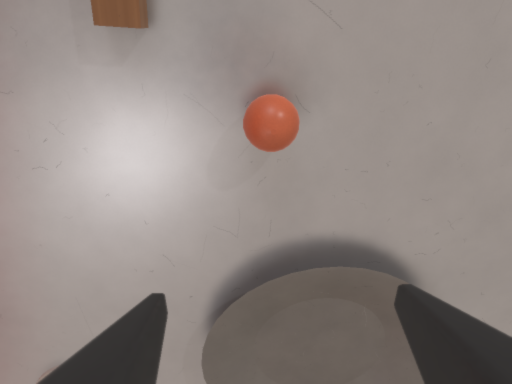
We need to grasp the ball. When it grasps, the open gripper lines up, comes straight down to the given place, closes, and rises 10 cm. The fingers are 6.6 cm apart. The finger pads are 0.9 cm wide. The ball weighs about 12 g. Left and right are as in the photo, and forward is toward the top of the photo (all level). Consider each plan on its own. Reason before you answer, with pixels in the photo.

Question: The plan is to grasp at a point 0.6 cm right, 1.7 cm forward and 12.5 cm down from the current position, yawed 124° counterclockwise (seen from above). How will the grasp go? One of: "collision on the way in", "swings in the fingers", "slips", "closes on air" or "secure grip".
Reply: Open fingertips: (238, 73) and (299, 164)
Their height above the table: 2.0 cm
Way in: clear.
The fingers overlap it by 1.4 cm from their tips.
Width at the pads: 3.2 cm
Once gripped, the pads press on it about 10° from head-on.
Weight: about 12 g
Center of mass: (271, 123), 0.1 cm horizontally from the middle of where it's gripped
The pads can hold that.
Answer: secure grip

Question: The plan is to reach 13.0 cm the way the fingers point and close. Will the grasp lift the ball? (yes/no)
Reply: Open fingertips: (206, 148) and (312, 146)
Their height above the table: 1.5 cm
Way in: clear.
The fingers overlap it by 1.4 cm from their tips.
They meet a corner or a slope.
That's too steep for friction to hold.
Answer: no

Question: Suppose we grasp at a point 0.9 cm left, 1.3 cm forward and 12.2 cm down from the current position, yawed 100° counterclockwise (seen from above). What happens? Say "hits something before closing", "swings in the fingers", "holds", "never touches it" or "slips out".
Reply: Open fingertips: (232, 72) and (254, 180)
Their height above the table: 2.3 cm
Way in: clear.
The fingers overlap it by 0.6 cm from their tips.
They meet a corner or a slope.
That's too steep for friction to hold.
Answer: slips out

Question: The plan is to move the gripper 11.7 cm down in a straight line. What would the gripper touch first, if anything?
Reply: Path of the gripper's tip: (282, 299) to (260, 155)
Height above the table: 14.5 cm to 2.8 cm
Nothing is in the way.
Answer: Nothing

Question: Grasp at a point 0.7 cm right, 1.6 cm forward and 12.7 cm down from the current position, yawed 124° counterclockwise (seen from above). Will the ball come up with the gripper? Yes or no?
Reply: Open fingertips: (239, 76) and (299, 166)
Their height above the table: 1.9 cm
Way in: clear.
The fingers overlap it by 1.5 cm from their tips.
Width at the pads: 3.2 cm
Once gripped, the pads press on it about 10° from head-on.
Weight: about 12 g
Center of mass: (271, 123), 0.0 cm horizontally from the middle of where it's gripped
The pads can hold that.
Answer: Yes

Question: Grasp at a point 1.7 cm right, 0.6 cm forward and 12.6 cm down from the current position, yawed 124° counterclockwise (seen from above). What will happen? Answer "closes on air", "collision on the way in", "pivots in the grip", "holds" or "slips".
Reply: Open fingertips: (257, 94) and (315, 180)
Their height above the table: 2.0 cm
Way in: clear.
The fingers overlap it by 1.4 cm from their tips.
Width at the pads: 3.2 cm
Once gripped, the pads press on it about 10° from head-on.
Weight: about 12 g
Center of mass: (271, 123), 0.3 cm horizontally from the middle of where it's gripped
The pads can hold that.
Answer: holds
